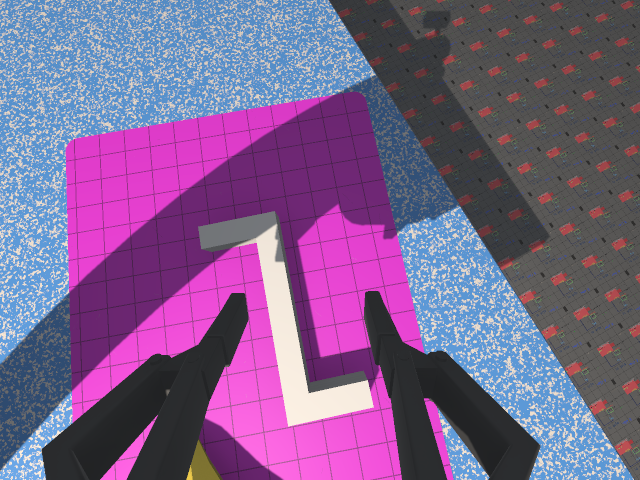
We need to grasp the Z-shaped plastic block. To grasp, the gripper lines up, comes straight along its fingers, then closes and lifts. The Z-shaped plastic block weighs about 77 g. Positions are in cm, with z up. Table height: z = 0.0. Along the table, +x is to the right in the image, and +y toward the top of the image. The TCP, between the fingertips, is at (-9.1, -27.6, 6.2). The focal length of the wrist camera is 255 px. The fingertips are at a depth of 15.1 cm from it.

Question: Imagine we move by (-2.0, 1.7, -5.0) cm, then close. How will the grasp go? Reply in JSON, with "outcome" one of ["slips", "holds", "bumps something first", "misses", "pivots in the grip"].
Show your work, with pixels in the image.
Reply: Open fingertips: (241, 278) and (328, 277)
Their height above the table: 1.2 cm
Way in: clear.
The fingers overlap it by 1.3 cm from their tips.
Width at the pads: 2.1 cm
Once gripped, the pads press on it head-on.
Weight: about 77 g
Center of mass: (283, 310)
The pads can hold that.
Answer: {"outcome": "holds"}
